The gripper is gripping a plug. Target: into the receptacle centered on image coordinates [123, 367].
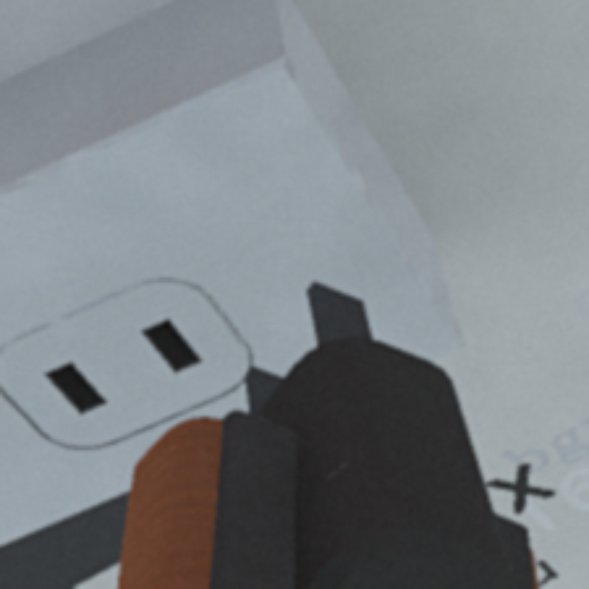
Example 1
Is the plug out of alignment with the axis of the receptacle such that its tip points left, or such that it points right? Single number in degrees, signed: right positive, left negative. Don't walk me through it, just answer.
-1
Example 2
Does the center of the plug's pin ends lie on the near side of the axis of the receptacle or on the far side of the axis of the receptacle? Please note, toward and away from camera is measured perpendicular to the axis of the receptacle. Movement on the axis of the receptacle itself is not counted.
near side
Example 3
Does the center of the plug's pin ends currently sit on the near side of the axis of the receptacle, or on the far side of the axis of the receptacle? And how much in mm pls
near side, 12.9 mm
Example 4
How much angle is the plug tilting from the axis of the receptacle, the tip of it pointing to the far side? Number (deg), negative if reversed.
6
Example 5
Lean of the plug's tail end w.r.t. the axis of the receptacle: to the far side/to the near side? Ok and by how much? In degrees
near side, 6°
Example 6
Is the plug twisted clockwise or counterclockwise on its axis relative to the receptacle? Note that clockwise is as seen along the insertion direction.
counterclockwise
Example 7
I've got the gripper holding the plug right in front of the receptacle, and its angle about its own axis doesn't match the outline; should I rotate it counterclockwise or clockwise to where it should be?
Rotate it 32° clockwise.
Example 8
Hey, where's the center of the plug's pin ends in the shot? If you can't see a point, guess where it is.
x=302, y=335
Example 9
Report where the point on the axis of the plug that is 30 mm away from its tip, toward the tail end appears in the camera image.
x=347, y=569
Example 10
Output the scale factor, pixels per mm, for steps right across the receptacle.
8.7
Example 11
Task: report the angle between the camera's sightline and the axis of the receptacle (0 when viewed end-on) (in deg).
48°
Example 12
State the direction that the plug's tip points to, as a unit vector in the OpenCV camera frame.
[-0.16, -0.44, 0.88]
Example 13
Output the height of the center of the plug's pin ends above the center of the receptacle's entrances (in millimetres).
10.1 mm
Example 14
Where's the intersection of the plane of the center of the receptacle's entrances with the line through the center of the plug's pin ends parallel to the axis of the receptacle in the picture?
x=291, y=268
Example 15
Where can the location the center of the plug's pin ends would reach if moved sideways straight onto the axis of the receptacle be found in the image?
x=125, y=438
